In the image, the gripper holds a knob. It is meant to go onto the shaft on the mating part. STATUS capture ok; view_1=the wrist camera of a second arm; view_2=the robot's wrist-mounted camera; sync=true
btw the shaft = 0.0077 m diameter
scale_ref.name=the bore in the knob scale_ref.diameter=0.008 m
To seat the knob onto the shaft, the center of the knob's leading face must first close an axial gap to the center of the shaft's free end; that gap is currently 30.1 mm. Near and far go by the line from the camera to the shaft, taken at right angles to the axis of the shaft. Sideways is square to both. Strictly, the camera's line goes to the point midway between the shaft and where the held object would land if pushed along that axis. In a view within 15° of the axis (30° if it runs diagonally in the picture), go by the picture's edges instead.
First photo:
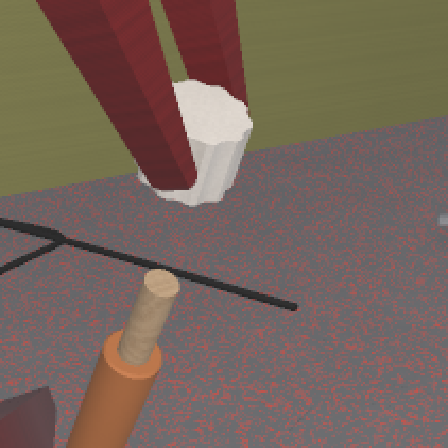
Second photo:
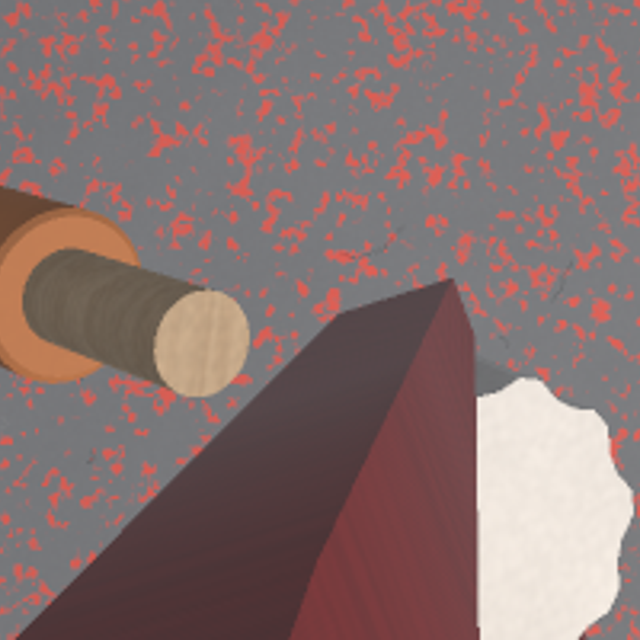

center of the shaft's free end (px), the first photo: (161, 282)
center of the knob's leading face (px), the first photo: (183, 171)
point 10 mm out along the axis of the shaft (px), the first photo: (175, 250)
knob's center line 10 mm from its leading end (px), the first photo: (196, 127)
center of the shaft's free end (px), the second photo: (202, 343)
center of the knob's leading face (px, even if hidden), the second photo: (387, 483)
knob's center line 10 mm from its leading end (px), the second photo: (467, 524)
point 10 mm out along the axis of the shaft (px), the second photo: (268, 366)
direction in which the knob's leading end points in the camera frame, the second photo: [-0.53, 0.01, 0.85]
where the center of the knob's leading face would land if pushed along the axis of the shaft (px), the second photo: (169, 396)
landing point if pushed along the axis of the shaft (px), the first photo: (141, 279)

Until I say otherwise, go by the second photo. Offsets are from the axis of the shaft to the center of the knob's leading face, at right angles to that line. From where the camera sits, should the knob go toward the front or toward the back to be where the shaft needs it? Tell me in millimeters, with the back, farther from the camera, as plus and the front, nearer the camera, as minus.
+1 mm

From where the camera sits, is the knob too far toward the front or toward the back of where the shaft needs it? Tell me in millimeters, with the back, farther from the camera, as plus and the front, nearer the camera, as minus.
-1 mm

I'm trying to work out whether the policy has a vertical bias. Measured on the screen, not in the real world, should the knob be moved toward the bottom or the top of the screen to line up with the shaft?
Top

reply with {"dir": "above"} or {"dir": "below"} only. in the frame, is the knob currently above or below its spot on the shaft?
{"dir": "below"}

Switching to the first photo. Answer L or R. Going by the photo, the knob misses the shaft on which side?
L

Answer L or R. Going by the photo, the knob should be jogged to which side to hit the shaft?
R
